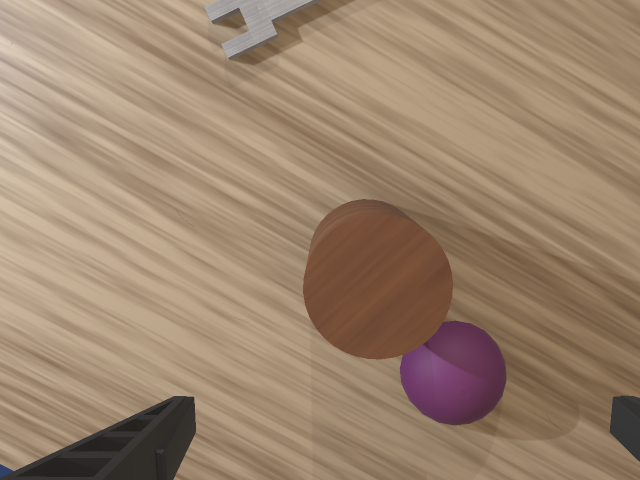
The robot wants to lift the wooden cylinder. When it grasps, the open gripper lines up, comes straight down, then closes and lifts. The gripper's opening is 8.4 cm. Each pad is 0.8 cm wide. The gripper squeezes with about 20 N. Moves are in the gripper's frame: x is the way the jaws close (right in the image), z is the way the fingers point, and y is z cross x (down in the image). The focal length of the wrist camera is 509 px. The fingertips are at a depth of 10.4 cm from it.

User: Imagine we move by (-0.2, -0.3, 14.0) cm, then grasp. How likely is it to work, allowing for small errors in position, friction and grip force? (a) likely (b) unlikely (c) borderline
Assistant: c
